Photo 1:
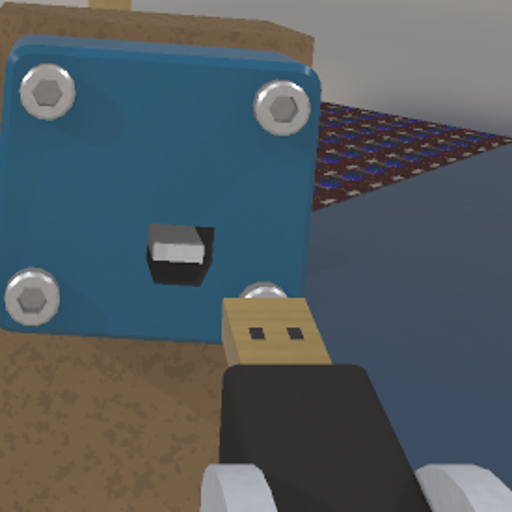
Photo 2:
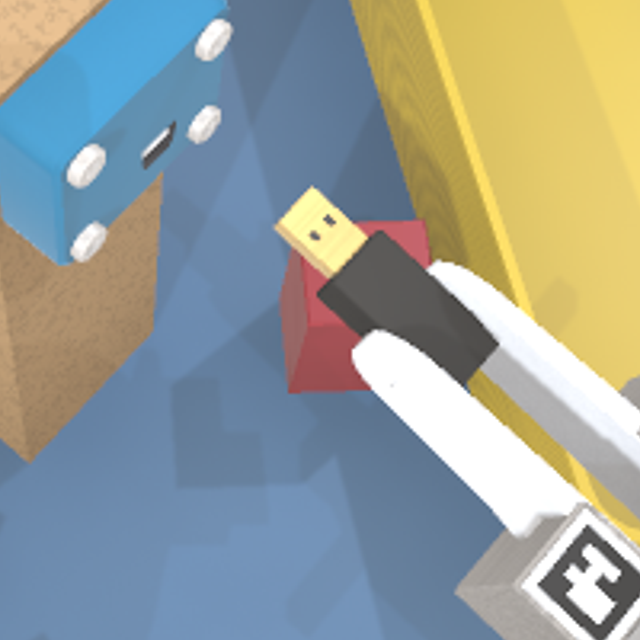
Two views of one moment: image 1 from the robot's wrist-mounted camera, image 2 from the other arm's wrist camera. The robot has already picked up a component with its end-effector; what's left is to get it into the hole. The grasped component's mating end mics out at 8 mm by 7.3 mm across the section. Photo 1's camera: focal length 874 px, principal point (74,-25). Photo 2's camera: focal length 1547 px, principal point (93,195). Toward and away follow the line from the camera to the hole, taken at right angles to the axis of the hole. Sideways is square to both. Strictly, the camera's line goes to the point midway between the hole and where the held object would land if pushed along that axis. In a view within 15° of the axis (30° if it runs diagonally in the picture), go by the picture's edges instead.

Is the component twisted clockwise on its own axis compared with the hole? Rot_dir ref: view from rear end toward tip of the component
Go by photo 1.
No

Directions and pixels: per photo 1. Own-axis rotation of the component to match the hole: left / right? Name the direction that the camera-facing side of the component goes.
Right

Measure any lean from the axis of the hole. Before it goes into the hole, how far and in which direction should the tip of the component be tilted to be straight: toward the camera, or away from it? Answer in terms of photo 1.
10° away from the camera

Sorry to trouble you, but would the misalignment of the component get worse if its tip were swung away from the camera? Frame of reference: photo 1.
No
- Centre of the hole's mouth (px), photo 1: (179,255)
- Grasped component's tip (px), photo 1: (261,328)
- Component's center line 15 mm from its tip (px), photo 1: (298,444)
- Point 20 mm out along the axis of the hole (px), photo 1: (208,324)
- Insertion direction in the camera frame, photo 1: [-0.03, -0.04, 1.00]
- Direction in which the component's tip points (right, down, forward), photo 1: [0.00, -0.25, 0.97]
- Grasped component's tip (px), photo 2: (290,209)
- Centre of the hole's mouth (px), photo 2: (158,147)
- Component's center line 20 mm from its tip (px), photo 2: (384,296)
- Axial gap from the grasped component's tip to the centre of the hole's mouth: 0.0235 m
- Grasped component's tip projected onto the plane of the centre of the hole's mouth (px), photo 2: (176,124)
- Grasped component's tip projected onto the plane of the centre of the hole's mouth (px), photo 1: (216,246)

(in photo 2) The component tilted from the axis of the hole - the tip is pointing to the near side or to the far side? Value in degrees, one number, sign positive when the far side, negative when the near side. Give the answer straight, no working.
-11

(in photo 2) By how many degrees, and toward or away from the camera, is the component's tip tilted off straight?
11 degrees, toward the camera.
